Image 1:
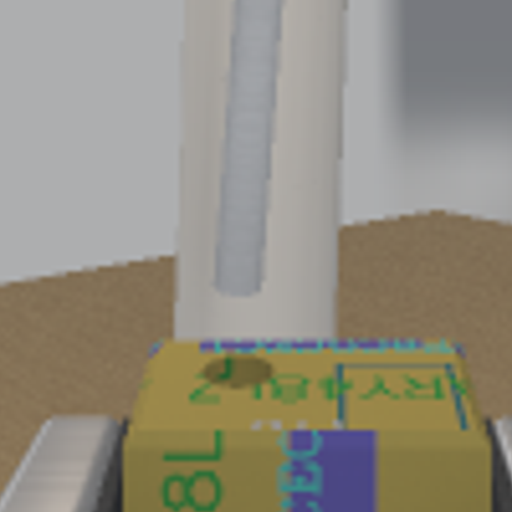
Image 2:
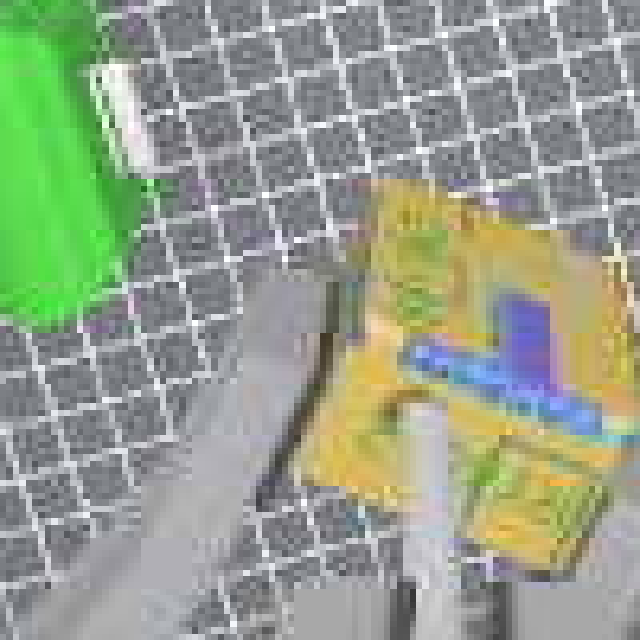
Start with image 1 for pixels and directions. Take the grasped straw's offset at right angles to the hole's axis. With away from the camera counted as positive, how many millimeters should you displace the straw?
-4.0 mm

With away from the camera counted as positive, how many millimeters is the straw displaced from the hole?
4.0 mm

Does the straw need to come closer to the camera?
Yes.

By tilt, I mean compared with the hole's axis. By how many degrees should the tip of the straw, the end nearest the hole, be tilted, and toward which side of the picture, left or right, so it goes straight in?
4° to the right

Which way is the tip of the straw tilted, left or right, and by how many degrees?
Left, 4 degrees
